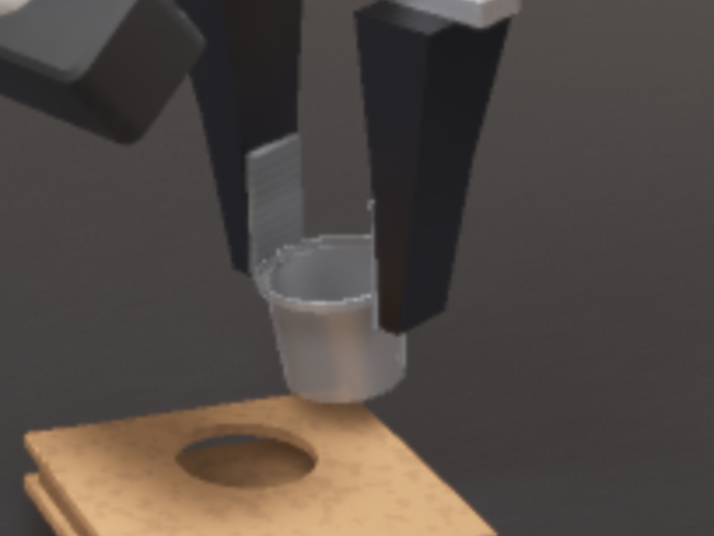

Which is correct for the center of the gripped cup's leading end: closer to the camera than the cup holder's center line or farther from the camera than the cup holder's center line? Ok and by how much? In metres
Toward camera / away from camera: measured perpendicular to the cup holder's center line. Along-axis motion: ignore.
farther, 0.023 m
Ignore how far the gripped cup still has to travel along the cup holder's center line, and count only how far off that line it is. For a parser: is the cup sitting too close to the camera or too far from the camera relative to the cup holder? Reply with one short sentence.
It is too far from the camera.
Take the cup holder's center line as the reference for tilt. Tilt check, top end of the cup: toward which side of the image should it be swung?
Right
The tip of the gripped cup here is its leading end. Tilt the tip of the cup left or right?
Left
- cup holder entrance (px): (245, 455)
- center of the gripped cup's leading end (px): (345, 374)
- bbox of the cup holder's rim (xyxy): [173, 423, 317, 488]
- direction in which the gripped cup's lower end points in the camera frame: [0.13, 0.89, 0.44]
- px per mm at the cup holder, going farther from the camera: 2.2
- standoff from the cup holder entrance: 0.009 m
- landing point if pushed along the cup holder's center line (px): (343, 411)
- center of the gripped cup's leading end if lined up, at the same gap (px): (247, 416)
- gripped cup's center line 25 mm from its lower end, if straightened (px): (351, 266)
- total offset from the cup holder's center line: 0.031 m
